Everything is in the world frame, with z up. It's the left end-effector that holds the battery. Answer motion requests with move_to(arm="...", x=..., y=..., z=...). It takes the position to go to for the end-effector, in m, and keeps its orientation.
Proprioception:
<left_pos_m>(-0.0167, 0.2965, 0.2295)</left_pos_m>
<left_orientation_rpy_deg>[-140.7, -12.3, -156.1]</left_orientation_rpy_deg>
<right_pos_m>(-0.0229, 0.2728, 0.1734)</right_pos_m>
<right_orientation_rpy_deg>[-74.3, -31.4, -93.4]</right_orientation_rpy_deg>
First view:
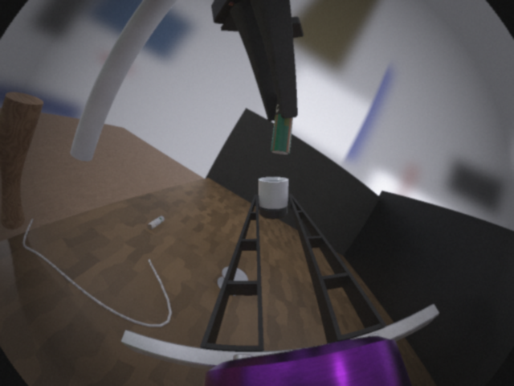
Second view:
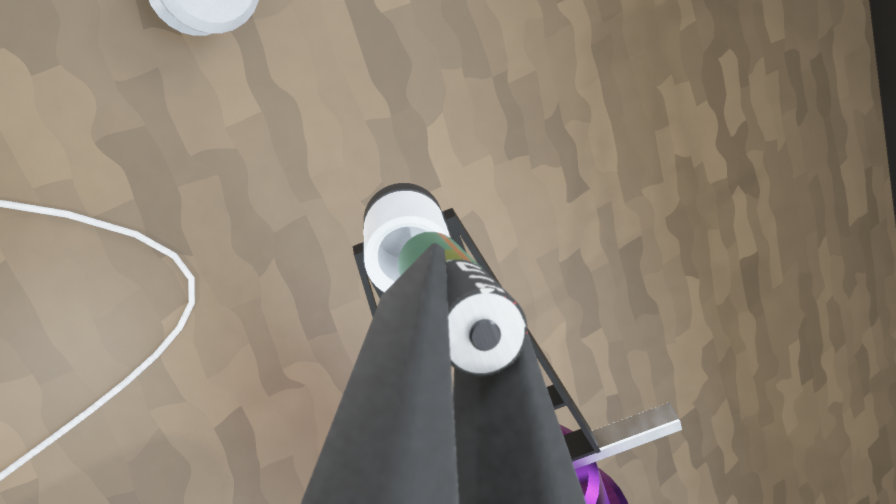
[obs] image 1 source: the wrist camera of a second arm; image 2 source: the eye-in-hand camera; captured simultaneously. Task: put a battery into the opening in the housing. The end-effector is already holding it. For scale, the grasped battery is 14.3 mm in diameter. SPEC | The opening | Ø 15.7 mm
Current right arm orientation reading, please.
[-74.3, -31.4, -93.4]
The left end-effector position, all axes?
(-0.0167, 0.2965, 0.2295)
